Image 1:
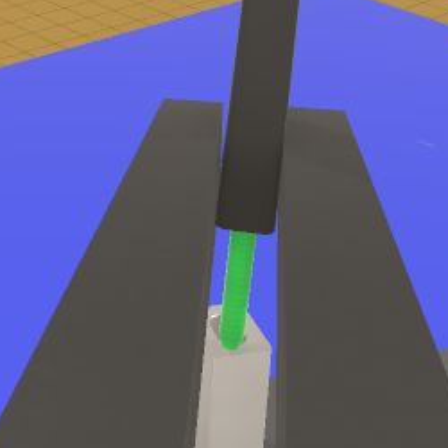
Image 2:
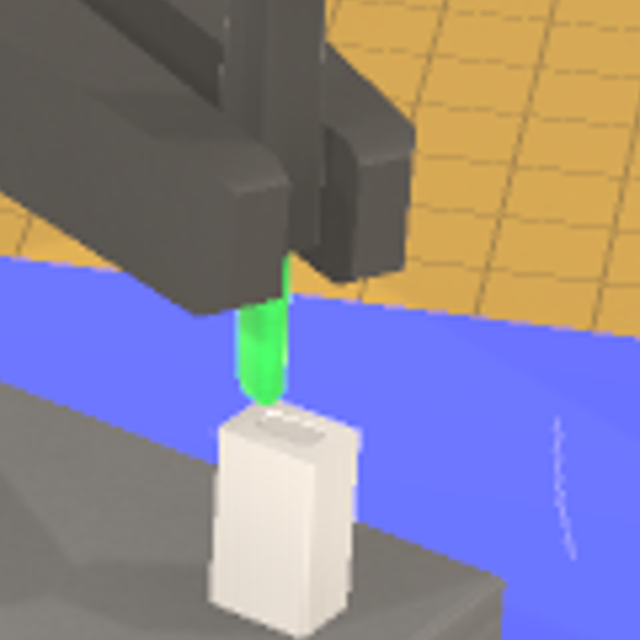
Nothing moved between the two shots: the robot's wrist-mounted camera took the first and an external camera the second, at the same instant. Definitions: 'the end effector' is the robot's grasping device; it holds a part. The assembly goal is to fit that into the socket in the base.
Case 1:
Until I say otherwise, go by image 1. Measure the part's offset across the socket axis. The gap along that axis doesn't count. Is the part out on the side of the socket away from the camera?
No
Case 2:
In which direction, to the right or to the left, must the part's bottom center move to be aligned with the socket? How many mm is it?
left, 0.3 mm
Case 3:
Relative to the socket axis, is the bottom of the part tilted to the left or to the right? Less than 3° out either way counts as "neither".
neither
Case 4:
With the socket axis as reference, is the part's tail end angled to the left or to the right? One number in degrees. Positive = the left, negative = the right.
-2
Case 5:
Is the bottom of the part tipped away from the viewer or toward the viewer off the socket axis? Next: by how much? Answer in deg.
toward, 1°
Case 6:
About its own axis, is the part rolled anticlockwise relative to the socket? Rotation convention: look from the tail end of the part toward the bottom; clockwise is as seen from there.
no
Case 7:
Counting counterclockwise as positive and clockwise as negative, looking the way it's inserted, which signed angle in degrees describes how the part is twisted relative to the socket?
-24°
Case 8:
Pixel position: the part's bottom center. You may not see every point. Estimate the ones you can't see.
[230, 339]
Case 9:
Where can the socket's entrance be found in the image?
[227, 329]
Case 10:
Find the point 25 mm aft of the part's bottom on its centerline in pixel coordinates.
[262, 67]
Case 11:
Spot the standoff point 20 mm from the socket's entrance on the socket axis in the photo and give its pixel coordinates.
[242, 121]
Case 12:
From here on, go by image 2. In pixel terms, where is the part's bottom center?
[260, 393]
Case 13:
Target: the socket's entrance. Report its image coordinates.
[290, 429]
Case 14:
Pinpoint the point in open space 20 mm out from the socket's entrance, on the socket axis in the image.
[308, 148]
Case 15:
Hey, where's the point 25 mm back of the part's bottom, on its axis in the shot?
[274, 46]
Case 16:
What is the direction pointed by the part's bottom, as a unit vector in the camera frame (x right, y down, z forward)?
[-0.01, 0.83, 0.56]
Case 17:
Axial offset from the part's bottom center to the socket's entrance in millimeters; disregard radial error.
1.1 mm
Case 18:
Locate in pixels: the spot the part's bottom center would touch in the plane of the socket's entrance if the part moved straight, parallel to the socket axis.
[259, 408]
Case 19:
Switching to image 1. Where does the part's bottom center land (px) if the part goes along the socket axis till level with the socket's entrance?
[230, 350]
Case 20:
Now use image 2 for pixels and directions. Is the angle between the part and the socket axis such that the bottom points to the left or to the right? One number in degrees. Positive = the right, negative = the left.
1
